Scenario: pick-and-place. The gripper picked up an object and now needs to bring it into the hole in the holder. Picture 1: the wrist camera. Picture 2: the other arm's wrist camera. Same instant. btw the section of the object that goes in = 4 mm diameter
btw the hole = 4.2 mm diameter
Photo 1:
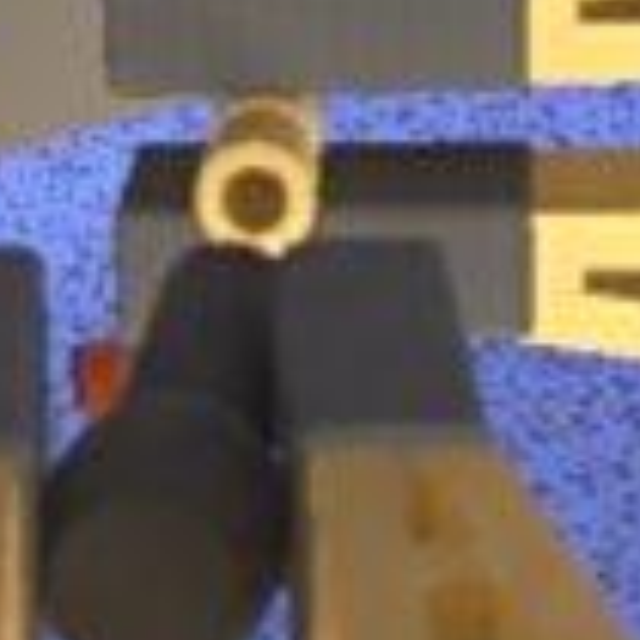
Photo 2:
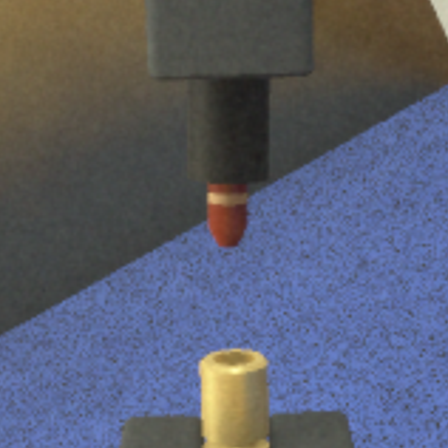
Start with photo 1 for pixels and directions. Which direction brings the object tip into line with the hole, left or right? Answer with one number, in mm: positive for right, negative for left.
+0.1
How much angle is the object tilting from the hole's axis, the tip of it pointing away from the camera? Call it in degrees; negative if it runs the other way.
+1
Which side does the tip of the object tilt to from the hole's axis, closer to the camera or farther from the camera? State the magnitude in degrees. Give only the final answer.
1 degree farther
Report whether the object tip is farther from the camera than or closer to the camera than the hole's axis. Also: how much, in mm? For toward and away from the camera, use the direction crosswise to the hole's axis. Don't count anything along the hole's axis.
0.3 mm farther
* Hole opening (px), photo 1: (254, 201)
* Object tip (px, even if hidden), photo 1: (242, 272)
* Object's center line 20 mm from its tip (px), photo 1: (205, 393)
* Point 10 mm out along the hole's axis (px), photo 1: (245, 257)
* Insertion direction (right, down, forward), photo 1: [0.10, -0.19, 0.98]
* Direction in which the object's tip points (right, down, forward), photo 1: [0.14, -0.16, 0.98]
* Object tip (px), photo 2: (227, 245)
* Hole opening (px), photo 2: (234, 358)
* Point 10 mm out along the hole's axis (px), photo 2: (231, 262)
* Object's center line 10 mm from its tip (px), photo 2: (228, 145)
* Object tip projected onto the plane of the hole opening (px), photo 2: (231, 358)
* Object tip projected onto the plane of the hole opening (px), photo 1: (252, 206)
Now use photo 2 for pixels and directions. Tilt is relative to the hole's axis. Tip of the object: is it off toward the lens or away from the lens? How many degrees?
Toward the lens, 2°
